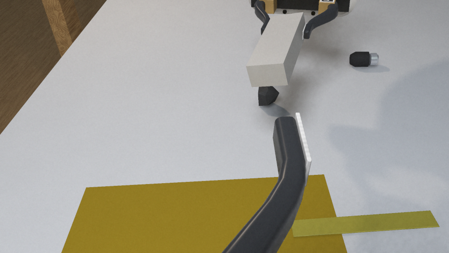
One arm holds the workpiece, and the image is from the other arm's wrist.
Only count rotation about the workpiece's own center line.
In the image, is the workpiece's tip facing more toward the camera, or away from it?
Toward

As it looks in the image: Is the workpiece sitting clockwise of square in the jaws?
No

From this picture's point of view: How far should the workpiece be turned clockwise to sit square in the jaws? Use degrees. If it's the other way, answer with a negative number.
11
